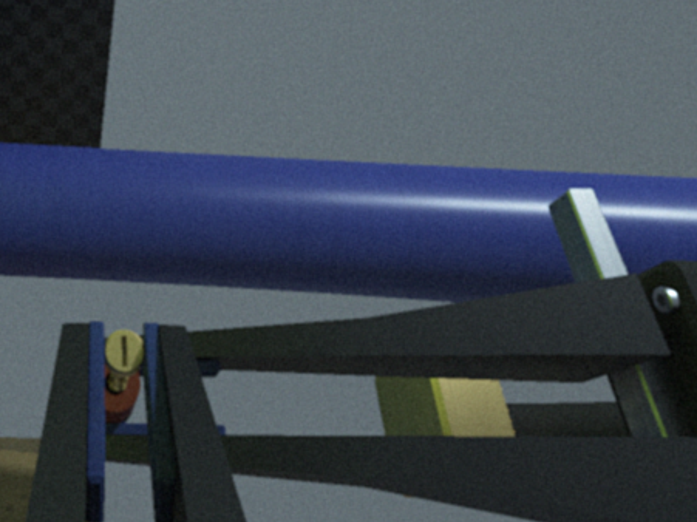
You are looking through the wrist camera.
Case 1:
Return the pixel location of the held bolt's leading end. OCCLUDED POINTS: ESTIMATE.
(118, 381)
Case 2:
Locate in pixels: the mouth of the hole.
(115, 383)
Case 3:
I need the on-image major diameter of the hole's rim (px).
25 px
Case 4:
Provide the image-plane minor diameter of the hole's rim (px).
22 px
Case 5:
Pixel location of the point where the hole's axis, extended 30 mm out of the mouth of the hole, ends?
(121, 346)
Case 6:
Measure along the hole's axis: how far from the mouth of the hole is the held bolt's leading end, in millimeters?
Hard to tell when looking along the axis: roughly 1 to 16 mm. A look from the side would help.
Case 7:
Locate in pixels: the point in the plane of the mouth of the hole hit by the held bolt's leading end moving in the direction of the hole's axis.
(115, 394)
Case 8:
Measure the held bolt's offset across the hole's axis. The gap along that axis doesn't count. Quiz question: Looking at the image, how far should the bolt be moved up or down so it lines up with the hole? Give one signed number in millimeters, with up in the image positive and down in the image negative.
+1.8 mm
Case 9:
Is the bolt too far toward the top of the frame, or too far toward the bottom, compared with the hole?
Too far toward the bottom
